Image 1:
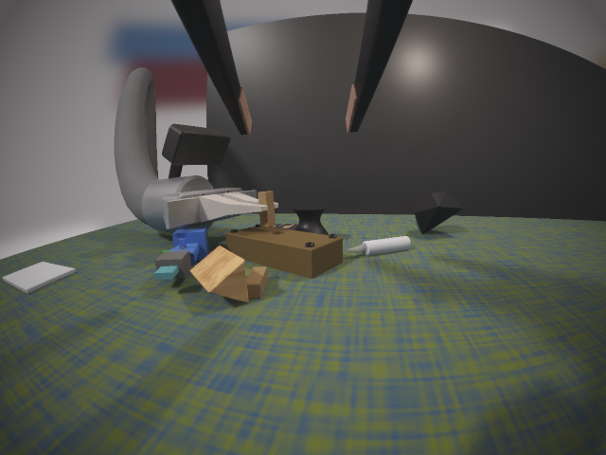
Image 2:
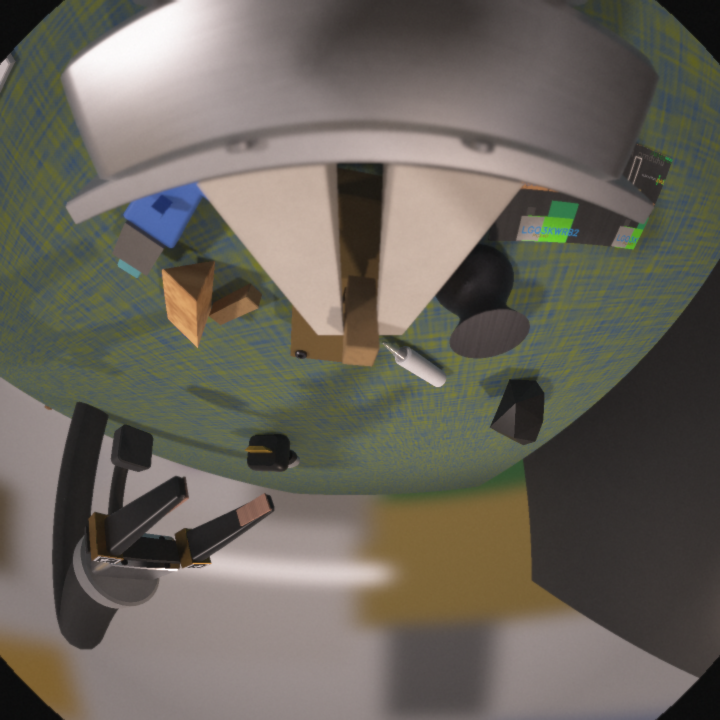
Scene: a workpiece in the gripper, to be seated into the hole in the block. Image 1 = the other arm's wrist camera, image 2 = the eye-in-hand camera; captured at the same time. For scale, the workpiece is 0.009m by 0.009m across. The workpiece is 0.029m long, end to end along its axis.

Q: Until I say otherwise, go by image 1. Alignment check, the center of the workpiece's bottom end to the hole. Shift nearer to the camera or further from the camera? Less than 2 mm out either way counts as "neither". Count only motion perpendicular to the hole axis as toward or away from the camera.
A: nearer

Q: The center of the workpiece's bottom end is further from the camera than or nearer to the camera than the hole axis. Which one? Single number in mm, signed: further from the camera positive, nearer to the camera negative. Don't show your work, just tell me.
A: 8

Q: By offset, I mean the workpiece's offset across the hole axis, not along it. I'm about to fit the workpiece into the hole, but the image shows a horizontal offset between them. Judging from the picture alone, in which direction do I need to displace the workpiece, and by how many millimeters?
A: Right, 8 mm.

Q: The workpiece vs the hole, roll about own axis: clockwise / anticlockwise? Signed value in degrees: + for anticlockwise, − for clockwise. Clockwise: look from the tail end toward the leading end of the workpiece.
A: 3

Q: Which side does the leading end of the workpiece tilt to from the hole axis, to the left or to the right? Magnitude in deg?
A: right, 2 degrees

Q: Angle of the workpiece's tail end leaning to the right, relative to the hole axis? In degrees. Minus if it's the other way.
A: -2

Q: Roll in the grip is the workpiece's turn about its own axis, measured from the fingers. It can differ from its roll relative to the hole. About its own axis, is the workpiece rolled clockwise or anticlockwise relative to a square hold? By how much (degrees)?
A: clockwise, 10 degrees
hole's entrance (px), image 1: (278, 233)
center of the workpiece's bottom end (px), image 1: (268, 226)
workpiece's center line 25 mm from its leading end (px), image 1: (265, 196)
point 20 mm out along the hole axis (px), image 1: (277, 208)
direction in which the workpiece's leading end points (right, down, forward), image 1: [0.07, 0.98, 0.17]
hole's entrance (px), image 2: (354, 297)
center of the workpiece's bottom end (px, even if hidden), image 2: (359, 285)
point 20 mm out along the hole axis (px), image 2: (353, 340)
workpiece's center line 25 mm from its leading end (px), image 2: (360, 345)
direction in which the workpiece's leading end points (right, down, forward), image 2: [0.00, -0.84, 0.54]
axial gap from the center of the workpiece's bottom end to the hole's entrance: 5 mm
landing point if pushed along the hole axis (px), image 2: (359, 276)
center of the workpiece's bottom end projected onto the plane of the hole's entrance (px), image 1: (268, 231)
